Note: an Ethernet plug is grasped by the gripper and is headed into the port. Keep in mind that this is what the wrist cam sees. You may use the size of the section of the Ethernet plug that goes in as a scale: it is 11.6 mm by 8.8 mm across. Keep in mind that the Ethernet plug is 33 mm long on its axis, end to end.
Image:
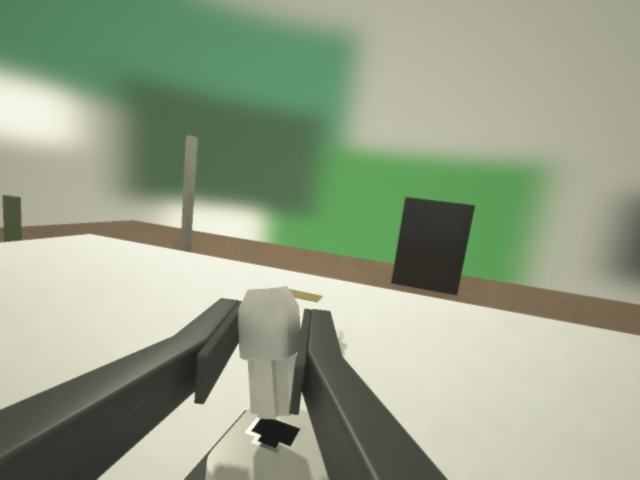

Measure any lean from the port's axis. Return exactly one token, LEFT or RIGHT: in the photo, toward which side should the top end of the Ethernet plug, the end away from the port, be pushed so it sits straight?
RIGHT

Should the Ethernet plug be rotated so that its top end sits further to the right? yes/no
yes

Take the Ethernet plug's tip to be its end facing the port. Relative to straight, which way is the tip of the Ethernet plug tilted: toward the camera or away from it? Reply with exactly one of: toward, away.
toward

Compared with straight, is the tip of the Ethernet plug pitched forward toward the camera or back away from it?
The tip is pitched forward toward the camera.

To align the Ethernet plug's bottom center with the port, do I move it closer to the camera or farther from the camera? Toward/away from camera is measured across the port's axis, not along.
Farther

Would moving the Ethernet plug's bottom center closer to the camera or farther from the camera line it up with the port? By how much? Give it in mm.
1.5 mm farther

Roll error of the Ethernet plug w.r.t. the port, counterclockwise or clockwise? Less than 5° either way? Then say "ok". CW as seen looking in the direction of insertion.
ok
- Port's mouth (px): [276, 430]
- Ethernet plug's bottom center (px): [275, 409]
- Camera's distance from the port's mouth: 10.3 cm
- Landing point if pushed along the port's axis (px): [272, 433]
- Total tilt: 18°
